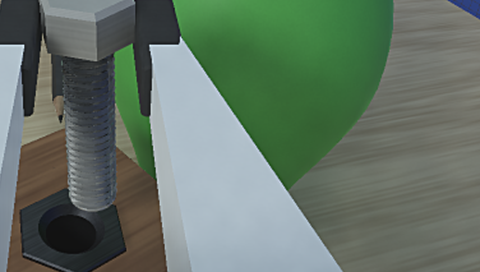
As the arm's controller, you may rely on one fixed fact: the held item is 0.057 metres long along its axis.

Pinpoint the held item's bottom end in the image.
[92, 194]

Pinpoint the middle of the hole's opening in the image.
[71, 227]

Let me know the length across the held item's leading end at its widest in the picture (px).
46 px

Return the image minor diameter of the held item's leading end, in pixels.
34 px

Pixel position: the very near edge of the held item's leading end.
[91, 212]

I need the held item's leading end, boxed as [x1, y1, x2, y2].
[69, 178, 116, 212]

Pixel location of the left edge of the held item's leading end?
[69, 194]

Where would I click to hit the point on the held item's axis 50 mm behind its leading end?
[86, 19]

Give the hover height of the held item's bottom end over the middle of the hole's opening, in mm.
11.4 mm

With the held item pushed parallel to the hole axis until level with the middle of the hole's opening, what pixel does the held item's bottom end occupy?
[89, 229]

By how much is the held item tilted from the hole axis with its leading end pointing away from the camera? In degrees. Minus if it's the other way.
1

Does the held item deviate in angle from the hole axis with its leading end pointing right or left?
Right

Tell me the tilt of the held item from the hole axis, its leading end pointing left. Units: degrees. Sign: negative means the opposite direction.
-6

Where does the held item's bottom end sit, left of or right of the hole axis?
Right

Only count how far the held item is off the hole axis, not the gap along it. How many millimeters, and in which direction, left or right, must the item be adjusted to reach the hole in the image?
4.5 mm, left
